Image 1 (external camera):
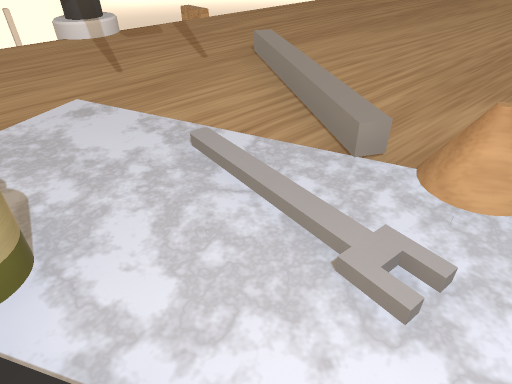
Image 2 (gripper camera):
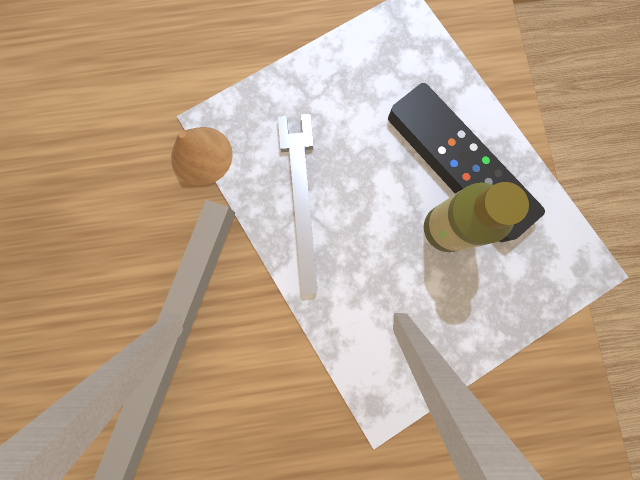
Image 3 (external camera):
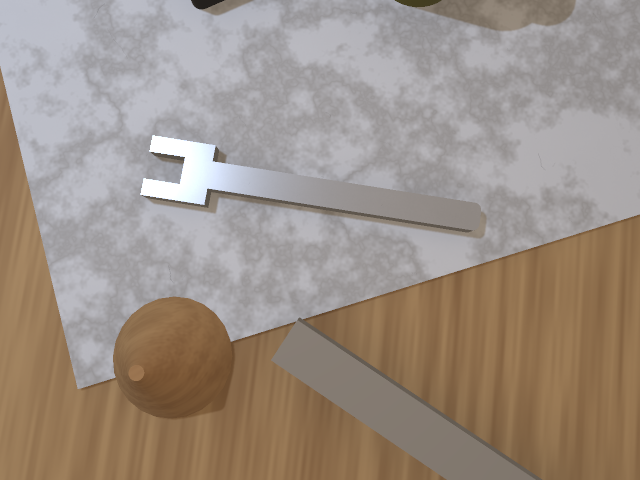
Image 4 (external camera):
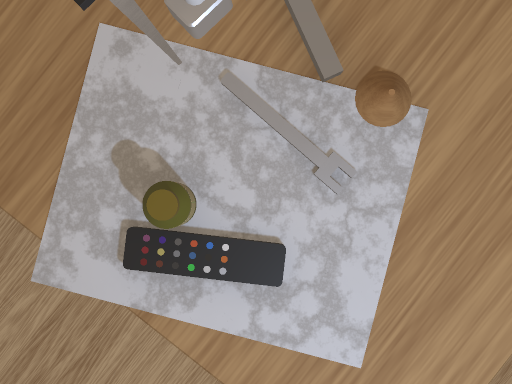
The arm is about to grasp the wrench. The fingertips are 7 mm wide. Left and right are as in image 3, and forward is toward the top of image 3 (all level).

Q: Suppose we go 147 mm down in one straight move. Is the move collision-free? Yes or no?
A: Yes
